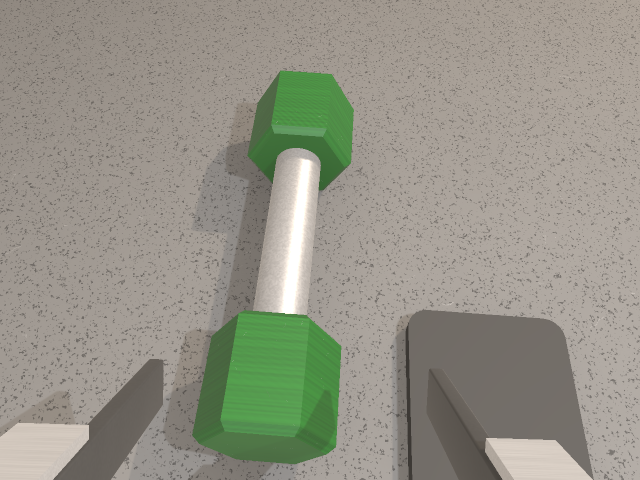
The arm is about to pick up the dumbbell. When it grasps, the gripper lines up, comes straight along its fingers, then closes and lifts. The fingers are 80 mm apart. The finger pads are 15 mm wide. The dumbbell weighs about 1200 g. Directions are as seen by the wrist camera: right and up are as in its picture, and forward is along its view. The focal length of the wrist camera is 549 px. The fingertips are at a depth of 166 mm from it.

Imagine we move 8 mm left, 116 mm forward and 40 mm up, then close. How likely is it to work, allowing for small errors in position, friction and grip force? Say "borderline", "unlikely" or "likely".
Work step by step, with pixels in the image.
Open fingertips: (211, 245) and (367, 251)
Their height above the table: 10 mm
Way in: clear.
The fingers overlap it by 40 mm from their tips.
Width at the pads: 24 mm
Once gripped, the pads press on it head-on.
Weight: about 1200 g
Center of mass: (289, 240)
The pads can hold that.
Answer: likely
